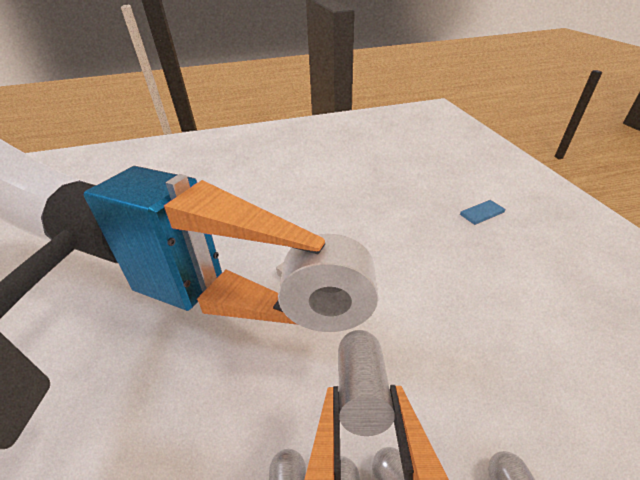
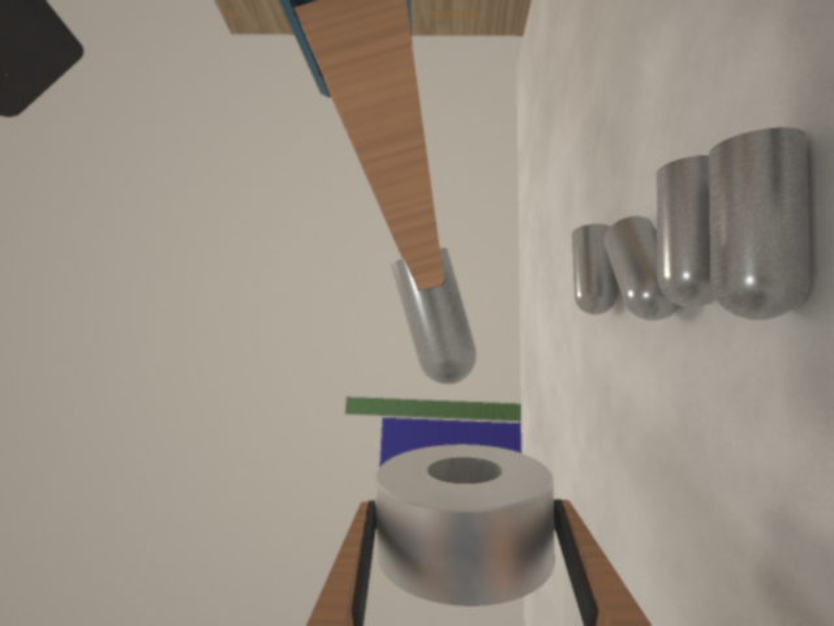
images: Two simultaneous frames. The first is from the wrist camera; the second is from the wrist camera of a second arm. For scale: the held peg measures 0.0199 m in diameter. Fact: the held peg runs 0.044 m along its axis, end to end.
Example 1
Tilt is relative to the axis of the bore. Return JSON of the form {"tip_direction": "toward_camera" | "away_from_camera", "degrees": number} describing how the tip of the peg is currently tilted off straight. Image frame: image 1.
{"tip_direction": "away_from_camera", "degrees": 15}
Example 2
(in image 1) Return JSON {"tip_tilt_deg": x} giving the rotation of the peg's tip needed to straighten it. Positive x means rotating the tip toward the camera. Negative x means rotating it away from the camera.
{"tip_tilt_deg": 15}
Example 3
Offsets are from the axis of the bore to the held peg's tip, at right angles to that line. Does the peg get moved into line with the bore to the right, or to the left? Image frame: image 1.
left
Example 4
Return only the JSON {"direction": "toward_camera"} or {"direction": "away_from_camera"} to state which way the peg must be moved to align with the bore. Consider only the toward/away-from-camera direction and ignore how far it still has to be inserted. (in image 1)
{"direction": "away_from_camera"}
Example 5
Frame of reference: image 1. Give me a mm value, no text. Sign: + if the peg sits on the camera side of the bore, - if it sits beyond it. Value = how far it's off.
1.4
